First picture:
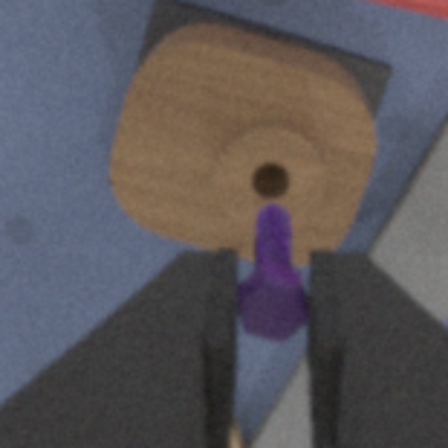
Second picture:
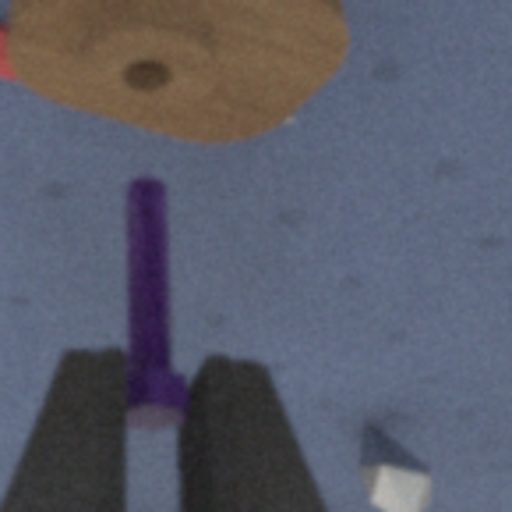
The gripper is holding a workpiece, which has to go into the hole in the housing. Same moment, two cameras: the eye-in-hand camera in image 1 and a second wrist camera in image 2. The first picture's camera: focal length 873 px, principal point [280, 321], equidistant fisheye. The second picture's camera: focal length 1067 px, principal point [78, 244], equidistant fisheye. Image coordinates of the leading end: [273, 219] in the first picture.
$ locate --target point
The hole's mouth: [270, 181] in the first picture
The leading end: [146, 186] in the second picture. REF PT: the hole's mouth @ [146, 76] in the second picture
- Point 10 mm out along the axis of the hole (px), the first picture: [270, 203]
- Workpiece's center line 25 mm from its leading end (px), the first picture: [273, 297]
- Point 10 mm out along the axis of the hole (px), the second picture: [148, 141]
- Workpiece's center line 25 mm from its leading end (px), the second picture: [150, 386]
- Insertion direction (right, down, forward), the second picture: [0.01, -0.87, 0.50]
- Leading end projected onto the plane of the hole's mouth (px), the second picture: [142, 75]
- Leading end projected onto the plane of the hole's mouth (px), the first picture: [273, 181]

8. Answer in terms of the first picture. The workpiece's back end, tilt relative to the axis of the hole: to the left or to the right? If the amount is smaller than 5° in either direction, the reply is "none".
none

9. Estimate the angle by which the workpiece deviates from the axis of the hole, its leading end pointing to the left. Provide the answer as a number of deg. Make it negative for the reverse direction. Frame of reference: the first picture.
0
